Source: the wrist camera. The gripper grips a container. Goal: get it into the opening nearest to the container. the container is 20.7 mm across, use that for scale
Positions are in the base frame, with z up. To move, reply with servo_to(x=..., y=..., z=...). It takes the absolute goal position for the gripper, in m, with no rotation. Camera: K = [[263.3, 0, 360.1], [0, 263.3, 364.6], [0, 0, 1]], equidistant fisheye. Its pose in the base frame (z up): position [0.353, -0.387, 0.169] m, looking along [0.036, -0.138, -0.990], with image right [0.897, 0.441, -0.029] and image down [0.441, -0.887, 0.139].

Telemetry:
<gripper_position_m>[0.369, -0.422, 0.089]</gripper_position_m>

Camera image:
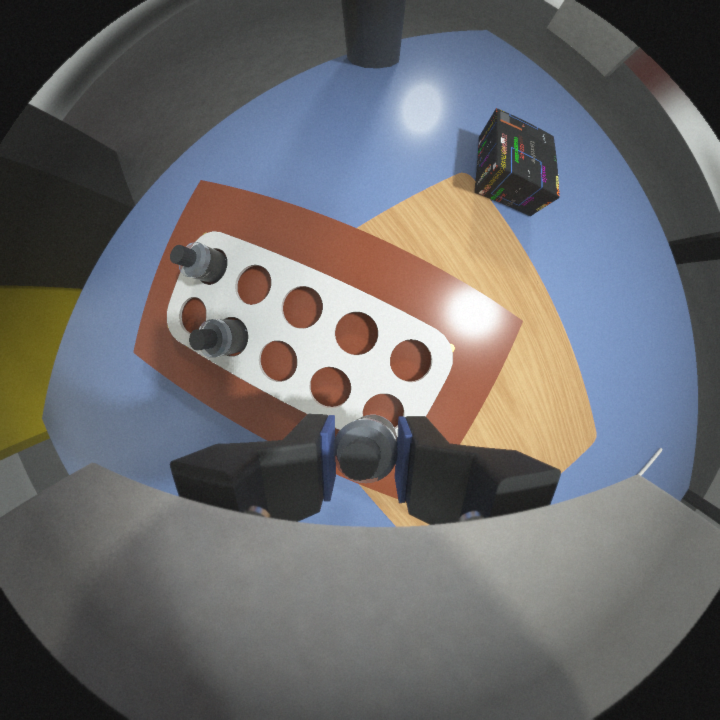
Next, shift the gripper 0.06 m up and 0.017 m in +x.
servo_to(x=0.386, y=-0.422, z=0.149)
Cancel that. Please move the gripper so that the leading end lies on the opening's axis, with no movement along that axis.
servo_to(x=0.376, y=-0.421, z=0.089)
